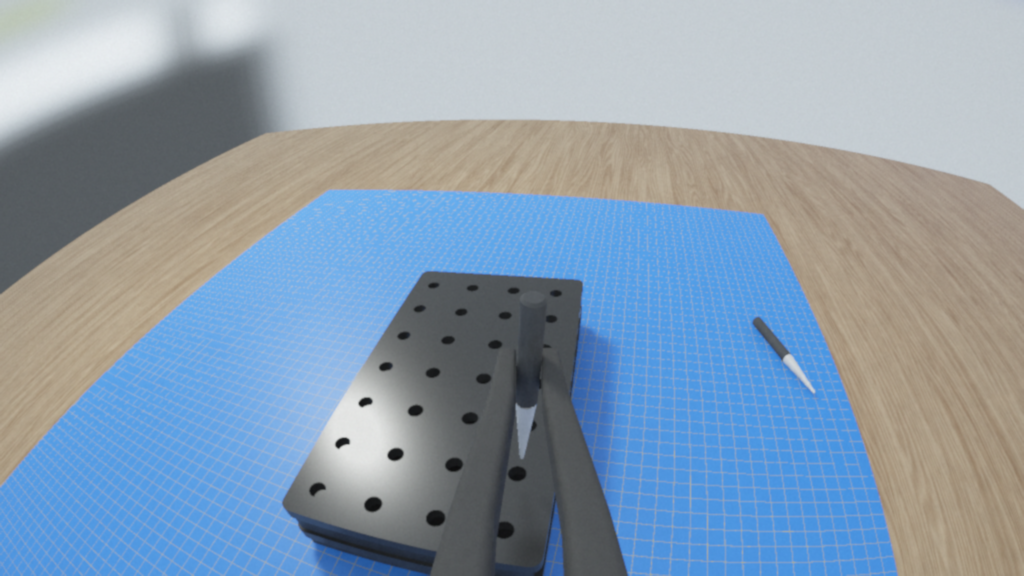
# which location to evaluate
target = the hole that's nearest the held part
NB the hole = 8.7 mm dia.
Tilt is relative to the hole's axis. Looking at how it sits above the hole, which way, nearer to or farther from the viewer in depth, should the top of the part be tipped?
Away from the viewer

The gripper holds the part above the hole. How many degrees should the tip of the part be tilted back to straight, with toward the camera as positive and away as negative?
+3°

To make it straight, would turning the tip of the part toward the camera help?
Yes

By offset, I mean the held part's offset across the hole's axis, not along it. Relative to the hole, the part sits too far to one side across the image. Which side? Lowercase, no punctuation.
right

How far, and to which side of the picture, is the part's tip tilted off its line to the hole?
4° to the left

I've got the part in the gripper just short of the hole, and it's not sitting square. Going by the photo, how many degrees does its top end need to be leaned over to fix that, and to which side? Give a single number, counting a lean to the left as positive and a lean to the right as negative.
4°

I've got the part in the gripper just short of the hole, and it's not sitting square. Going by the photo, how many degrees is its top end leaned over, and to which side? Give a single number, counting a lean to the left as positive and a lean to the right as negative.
-4°

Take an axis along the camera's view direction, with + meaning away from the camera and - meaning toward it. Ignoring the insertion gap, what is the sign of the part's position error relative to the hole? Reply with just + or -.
-

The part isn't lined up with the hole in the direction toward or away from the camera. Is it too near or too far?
Too near
